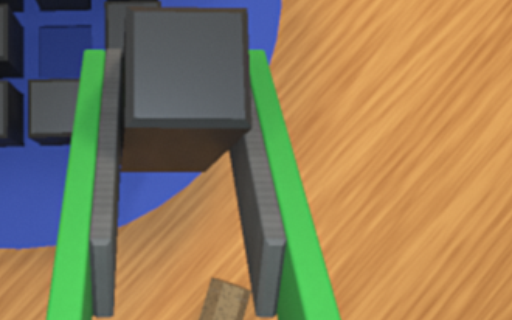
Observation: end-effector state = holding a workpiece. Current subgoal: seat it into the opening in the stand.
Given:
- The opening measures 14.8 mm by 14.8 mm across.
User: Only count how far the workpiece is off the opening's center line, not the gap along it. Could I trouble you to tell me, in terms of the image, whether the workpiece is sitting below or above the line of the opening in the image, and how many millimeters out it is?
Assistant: Below, 29 mm
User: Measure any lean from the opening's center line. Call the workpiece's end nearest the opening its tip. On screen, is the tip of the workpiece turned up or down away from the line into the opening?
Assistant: down
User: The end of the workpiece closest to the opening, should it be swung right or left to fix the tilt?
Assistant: It should be swung right.
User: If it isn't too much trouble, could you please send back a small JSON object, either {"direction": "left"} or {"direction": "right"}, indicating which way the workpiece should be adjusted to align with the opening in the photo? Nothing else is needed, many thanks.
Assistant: {"direction": "left"}
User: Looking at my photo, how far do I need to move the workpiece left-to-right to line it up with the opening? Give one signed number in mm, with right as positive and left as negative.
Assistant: -24 mm
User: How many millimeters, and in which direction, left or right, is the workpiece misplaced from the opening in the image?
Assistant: 24 mm, right
